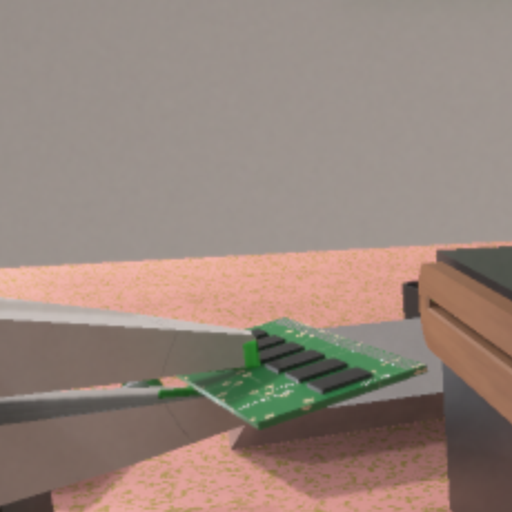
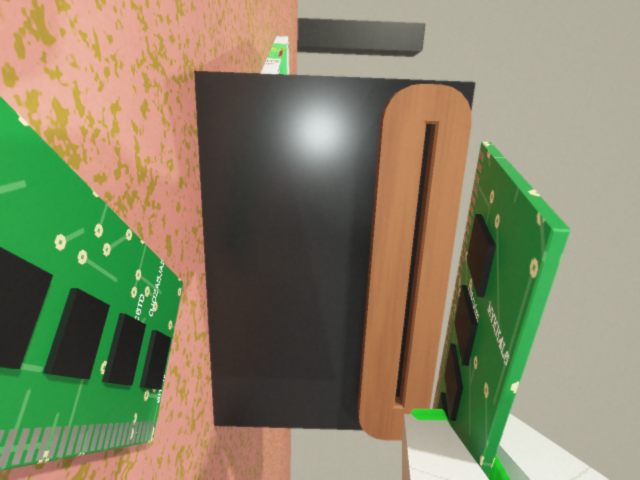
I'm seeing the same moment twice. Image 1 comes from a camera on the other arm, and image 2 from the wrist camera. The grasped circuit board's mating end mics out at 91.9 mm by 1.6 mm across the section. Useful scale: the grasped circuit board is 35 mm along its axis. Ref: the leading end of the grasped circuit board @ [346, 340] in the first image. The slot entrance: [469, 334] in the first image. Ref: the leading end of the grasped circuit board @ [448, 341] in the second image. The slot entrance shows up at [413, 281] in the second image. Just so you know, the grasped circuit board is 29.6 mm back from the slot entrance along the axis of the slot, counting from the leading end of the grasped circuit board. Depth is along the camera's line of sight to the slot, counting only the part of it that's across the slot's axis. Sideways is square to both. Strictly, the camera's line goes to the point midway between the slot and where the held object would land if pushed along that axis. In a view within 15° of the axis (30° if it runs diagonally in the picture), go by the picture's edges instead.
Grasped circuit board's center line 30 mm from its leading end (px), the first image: [220, 381]
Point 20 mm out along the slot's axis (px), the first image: [386, 340]
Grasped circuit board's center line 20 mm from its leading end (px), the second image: [459, 416]
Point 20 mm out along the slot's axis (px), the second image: [432, 312]
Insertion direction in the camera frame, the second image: [0.00, -0.28, 0.96]
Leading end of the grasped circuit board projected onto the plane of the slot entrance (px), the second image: [416, 288]
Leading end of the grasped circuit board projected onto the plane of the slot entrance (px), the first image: [471, 331]

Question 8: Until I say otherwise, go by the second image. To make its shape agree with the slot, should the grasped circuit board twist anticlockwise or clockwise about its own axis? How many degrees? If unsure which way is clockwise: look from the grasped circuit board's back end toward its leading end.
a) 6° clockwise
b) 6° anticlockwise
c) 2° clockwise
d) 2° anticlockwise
c

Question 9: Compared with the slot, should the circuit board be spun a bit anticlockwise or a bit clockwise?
clockwise

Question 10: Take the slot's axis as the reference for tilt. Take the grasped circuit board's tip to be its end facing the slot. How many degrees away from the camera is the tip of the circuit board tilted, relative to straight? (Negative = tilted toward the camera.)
-4°

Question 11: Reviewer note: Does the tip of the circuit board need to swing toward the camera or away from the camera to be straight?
The tip needs to swing 4° away from the camera.

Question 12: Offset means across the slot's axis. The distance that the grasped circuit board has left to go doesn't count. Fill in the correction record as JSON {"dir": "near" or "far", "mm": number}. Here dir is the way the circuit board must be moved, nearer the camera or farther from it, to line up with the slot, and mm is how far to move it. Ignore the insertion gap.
{"dir": "near", "mm": 2.6}

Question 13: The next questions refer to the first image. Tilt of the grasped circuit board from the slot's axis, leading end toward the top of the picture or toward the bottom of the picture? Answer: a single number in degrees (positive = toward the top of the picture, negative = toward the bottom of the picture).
13

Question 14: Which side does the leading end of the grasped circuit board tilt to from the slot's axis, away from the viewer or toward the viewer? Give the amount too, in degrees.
Away, 9°
